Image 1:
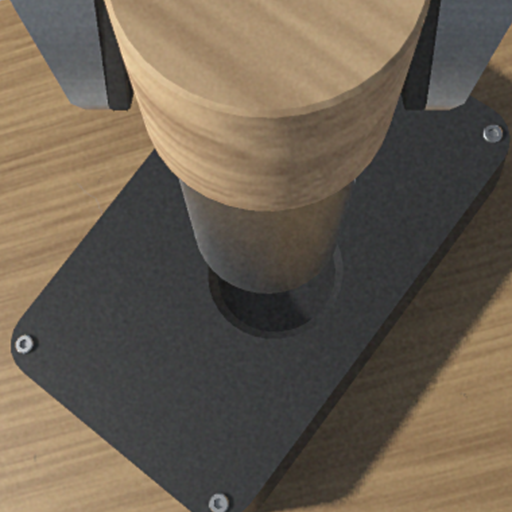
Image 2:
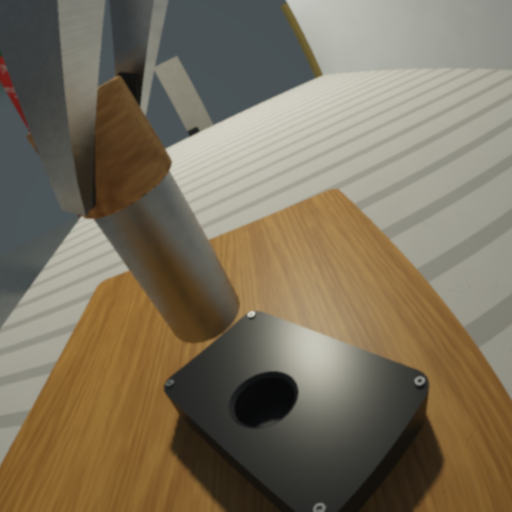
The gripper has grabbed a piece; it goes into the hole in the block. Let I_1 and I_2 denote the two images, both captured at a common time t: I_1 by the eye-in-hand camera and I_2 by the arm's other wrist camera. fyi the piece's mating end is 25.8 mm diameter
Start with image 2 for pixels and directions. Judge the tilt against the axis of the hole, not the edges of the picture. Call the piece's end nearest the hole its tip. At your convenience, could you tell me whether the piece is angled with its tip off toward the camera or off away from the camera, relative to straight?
Away
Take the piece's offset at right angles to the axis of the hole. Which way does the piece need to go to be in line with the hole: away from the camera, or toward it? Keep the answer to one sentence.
It needs to go away from the camera.
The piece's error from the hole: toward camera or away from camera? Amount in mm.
Toward camera, 3.4 mm.
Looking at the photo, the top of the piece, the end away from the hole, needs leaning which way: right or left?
right
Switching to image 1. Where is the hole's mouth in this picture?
(274, 271)
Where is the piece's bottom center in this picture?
(267, 224)
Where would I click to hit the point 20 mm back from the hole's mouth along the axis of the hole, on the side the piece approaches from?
(262, 250)
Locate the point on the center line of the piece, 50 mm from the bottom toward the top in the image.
(267, 110)
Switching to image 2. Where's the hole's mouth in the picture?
(263, 398)
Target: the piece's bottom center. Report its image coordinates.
(207, 317)
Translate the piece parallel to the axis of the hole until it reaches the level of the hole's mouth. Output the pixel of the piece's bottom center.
(251, 410)
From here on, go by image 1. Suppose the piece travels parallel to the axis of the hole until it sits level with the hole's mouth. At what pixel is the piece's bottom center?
(300, 288)
